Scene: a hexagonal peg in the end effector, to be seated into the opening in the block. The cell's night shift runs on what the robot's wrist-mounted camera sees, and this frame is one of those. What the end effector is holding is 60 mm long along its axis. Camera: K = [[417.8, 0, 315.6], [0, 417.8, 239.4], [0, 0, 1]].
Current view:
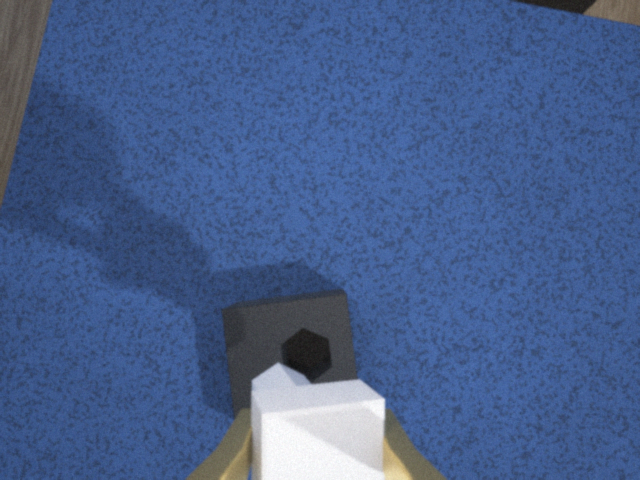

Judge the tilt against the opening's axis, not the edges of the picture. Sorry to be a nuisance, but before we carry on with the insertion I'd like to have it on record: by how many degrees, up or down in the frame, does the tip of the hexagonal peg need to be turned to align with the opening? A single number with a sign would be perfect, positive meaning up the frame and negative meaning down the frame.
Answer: -2°
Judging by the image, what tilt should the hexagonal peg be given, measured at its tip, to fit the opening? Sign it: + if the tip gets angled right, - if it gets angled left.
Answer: 18°
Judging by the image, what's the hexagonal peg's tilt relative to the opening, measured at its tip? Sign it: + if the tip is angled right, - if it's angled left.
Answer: -18°
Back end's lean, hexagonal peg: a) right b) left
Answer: a
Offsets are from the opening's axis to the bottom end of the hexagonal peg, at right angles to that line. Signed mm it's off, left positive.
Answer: 9.5 mm
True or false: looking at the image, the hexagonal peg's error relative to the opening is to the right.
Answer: False
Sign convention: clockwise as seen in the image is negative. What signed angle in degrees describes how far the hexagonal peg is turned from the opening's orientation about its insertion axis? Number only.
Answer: -7
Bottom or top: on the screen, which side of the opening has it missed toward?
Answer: bottom
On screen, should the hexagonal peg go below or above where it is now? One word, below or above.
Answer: above
